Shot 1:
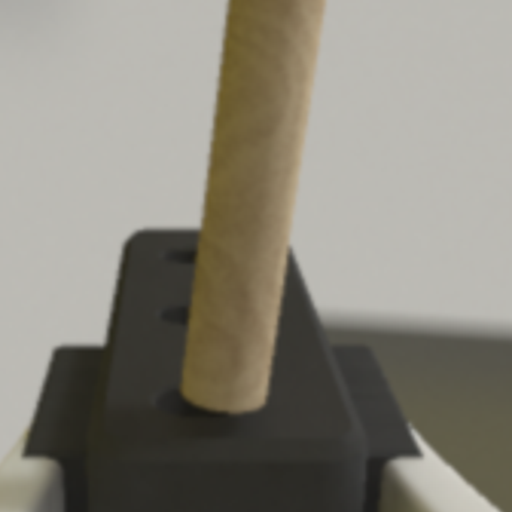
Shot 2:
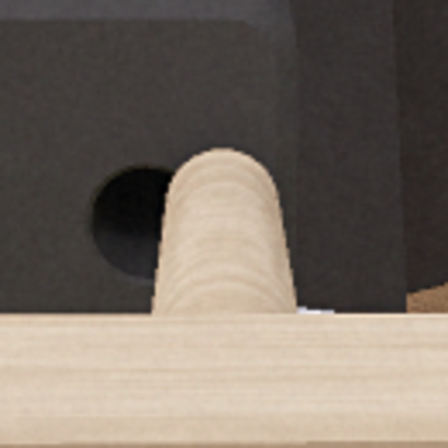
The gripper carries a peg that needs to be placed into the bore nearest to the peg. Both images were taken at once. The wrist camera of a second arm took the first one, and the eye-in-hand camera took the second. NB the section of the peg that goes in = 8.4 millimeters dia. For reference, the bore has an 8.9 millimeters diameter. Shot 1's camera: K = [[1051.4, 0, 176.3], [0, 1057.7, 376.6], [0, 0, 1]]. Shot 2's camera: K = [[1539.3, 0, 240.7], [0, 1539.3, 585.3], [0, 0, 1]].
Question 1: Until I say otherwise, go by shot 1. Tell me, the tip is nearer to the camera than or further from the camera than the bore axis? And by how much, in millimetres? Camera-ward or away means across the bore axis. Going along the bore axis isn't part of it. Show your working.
Shot 1: tip at (223, 394), bore at (196, 398)
Shot 2: tip at (222, 207), bore at (147, 226)
Let g be the gap along the axis, d the offset away from shot 1's camera, and s the offset to the right in shot 1
s ≈ 2.7 mm
In shot 1 it looks 0.5 mm out along the axis: 0.92 g + 0.39 d - 0.01 s = 0.5
In shot 2 it looks 5.4 mm across the axis (right is positive): -0.99 d - 0.12 s = 5.4
Solving: g = 3.0 mm, d = -5.8 mm
=> Nearer, 5.8 mm

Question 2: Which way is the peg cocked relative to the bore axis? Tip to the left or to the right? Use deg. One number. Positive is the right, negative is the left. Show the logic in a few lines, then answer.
Tip at (223, 394)
30 mm back along its center line: (265, 83)
If it were straight, that would be at (228, 80)
The difference has a component of 36.8 px to the right
At about 11.27 px/mm, that's 36.8 / 11.27 = 3.3 mm
Its rear end leans asin(3.3 / 30) = 6° that way, so its tip points to the left
=> -6

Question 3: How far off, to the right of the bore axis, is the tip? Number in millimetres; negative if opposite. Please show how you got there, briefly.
Tip at (223, 394), bore at (196, 398)
Gap along the axis ≈ 3.0 mm
Pushed straight in, it lands at (222, 421)
Its miss has a component of 26.0 px to the right
Scale that way ≈ 9.71 px/mm
Offset = 26.0 / 9.71 = 2.7 mm
=> 2.7

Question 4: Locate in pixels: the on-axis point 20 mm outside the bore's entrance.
(198, 210)

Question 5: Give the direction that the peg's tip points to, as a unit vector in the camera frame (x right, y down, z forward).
[-0.11, 0.92, 0.37]

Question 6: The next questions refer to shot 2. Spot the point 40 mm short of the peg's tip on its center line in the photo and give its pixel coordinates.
(226, 376)

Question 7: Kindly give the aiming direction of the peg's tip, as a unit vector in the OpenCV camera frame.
[-0.02, -0.44, 0.90]

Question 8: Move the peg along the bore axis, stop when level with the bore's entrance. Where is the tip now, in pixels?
(222, 194)
